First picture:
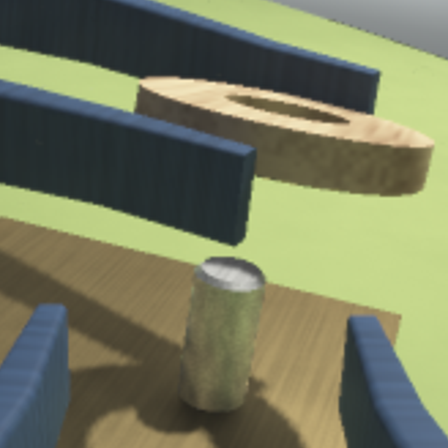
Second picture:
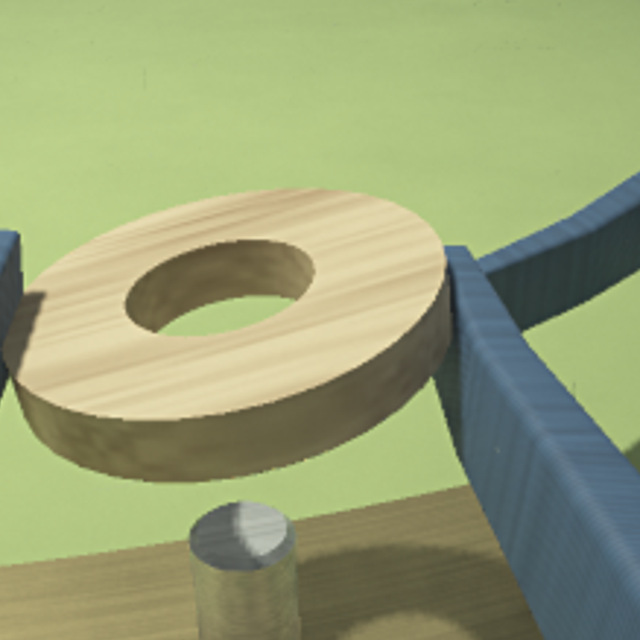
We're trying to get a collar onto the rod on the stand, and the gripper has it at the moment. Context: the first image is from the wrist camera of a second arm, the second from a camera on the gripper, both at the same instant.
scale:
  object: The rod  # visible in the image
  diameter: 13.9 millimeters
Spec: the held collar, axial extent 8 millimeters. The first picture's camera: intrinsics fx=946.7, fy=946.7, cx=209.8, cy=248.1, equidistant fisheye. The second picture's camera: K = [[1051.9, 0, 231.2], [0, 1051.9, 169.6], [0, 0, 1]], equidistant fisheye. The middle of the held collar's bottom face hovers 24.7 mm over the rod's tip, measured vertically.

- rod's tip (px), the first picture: (231, 268)
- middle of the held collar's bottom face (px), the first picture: (278, 154)
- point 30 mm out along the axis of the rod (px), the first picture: (255, 117)
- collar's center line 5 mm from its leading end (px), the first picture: (284, 127)
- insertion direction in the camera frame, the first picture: [-0.14, 0.91, 0.39]
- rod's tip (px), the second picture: (241, 529)
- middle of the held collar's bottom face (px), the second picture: (233, 344)
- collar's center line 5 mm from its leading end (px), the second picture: (224, 308)
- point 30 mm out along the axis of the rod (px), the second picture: (227, 328)
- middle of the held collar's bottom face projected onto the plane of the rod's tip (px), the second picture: (243, 502)
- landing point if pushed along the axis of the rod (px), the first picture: (257, 278)

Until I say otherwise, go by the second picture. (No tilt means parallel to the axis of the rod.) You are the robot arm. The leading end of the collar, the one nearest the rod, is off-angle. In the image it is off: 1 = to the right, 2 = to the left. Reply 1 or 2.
1

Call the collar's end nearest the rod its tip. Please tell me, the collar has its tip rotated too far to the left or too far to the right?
Too far to the right.

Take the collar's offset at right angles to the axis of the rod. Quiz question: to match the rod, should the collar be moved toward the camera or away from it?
Toward it

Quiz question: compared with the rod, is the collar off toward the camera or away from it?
Away from it

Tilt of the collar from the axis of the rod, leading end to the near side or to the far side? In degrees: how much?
far side, 1°
